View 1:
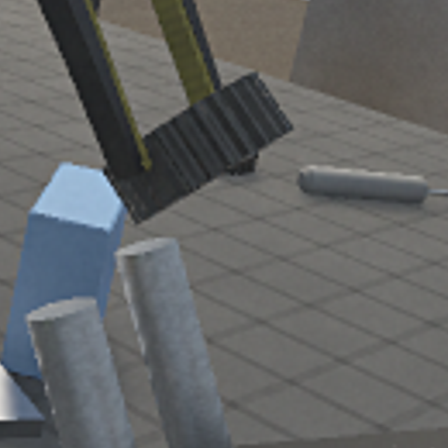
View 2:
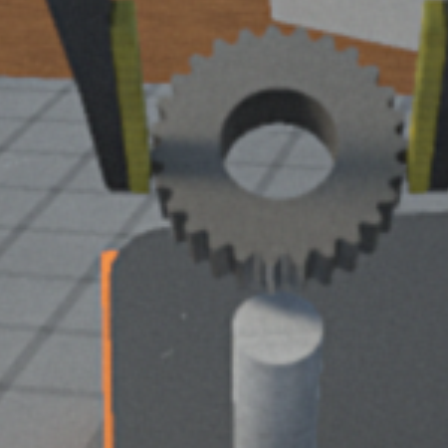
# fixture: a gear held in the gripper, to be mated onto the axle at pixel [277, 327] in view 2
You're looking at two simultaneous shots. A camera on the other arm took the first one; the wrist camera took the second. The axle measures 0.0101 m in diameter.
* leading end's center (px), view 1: (214, 177)
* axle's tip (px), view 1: (145, 246)
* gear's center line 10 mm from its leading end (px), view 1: (179, 123)
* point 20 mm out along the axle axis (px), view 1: (112, 127)
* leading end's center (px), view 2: (278, 176)
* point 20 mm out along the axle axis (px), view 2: (279, 213)
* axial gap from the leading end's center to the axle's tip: 9 mm
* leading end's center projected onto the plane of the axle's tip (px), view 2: (277, 226)
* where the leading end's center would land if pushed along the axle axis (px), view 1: (229, 232)
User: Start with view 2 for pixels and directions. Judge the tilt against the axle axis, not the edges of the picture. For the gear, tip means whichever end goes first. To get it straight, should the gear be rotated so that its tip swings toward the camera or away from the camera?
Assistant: Toward the camera
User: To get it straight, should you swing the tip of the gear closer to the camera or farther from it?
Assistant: closer
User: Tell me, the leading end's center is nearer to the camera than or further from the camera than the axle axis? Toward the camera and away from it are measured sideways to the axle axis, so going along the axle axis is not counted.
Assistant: further
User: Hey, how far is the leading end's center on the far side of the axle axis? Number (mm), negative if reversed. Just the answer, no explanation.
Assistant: 15
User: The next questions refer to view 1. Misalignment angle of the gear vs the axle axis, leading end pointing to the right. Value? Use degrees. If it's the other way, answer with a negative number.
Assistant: 18
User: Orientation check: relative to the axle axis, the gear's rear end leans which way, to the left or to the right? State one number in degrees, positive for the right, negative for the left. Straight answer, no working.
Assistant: -18
